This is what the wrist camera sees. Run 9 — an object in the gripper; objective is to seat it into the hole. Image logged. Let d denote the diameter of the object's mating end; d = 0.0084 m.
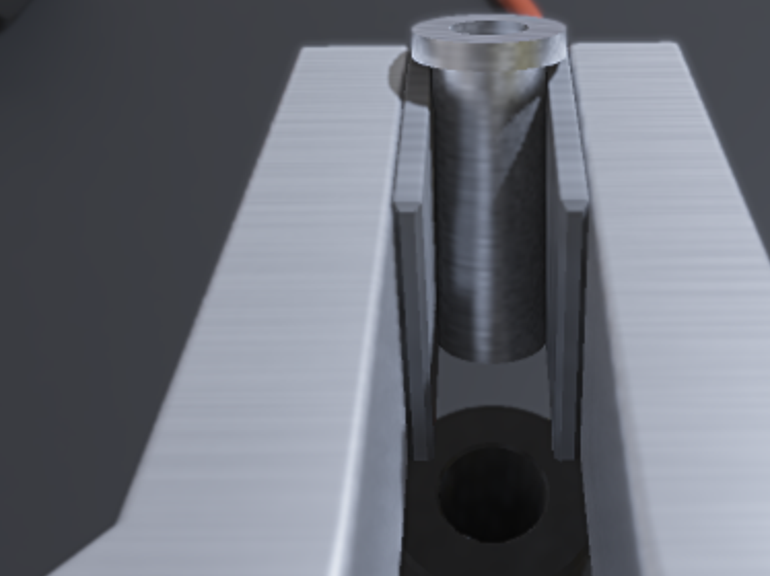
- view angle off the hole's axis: 37°
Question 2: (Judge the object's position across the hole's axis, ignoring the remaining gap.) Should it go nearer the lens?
Yes
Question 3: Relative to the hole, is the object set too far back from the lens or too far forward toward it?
Too far back from the lens, 2.1 mm.
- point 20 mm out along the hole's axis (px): (489, 307)
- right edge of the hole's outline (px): (546, 490)
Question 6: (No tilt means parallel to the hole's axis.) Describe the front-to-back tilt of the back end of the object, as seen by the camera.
Leaning away from the camera
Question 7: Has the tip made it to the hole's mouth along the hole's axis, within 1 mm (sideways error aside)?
no
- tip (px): (491, 336)
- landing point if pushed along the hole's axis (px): (493, 468)
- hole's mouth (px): (492, 490)
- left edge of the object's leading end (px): (436, 337)
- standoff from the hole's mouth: 14.9 mm
